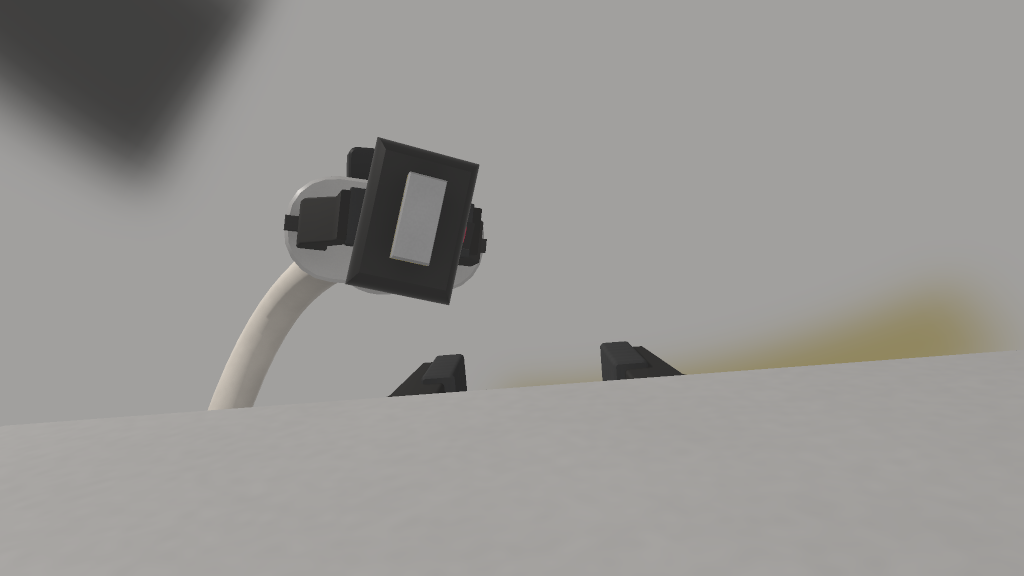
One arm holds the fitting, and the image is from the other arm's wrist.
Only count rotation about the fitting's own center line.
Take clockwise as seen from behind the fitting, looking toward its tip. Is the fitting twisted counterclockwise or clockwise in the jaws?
counterclockwise
